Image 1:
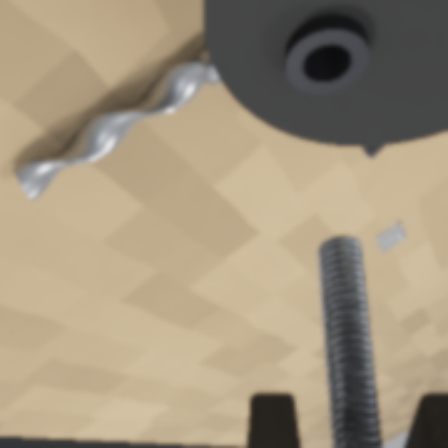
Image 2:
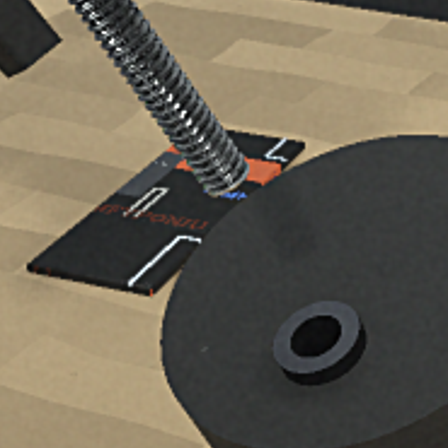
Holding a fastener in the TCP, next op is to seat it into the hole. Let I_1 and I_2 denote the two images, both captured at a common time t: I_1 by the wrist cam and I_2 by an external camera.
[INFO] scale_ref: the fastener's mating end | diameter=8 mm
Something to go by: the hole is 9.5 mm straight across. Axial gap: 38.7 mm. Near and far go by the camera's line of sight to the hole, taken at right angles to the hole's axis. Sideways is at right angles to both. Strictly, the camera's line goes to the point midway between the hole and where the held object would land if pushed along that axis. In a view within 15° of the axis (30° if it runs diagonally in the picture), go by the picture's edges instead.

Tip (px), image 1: (339, 248)
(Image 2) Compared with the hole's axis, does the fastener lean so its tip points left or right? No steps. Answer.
Right
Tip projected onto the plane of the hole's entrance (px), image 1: (328, 69)
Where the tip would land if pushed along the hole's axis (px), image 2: (321, 337)
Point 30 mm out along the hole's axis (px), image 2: (245, 217)
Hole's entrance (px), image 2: (315, 336)
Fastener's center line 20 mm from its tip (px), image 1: (348, 343)
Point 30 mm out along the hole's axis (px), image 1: (335, 201)
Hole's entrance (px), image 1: (327, 64)
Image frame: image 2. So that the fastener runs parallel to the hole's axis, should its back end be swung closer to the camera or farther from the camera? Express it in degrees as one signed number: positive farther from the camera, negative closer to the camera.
-10.4
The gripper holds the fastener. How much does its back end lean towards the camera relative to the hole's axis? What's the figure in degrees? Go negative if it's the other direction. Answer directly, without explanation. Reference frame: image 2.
-10.4
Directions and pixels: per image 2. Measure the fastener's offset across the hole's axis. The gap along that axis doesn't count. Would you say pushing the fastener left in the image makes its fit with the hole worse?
No
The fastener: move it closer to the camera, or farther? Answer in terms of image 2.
Farther
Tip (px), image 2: (229, 180)
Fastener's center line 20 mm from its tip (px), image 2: (157, 80)
